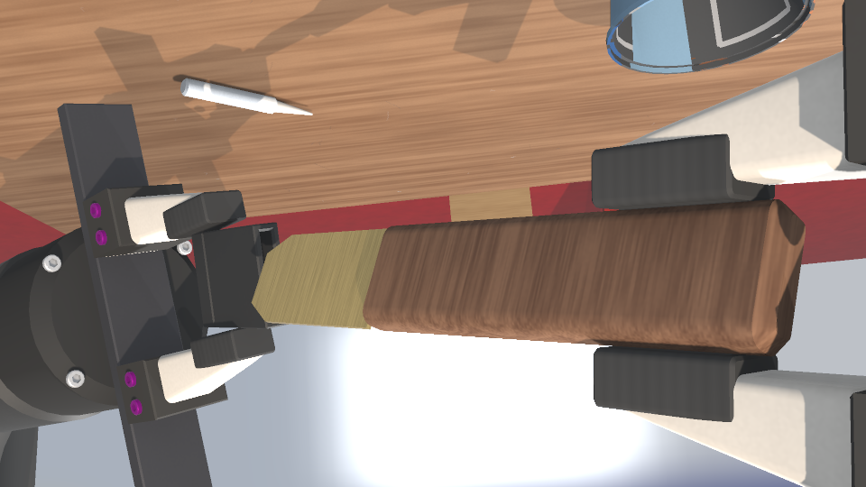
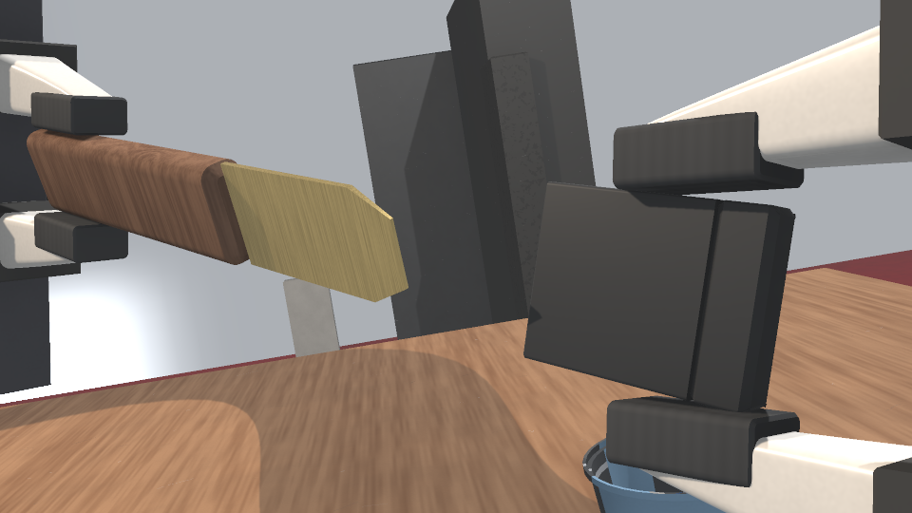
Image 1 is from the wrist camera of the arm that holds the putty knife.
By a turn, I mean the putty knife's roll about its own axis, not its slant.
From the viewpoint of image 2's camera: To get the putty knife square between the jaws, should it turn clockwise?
Yes

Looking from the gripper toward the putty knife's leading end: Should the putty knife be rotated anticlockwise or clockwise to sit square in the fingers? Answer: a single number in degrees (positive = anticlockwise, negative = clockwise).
20.2

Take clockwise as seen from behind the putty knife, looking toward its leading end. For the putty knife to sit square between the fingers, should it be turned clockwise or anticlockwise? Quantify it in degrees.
20.2 deg anticlockwise

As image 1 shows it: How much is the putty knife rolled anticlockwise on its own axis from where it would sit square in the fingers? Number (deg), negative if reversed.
-20.2
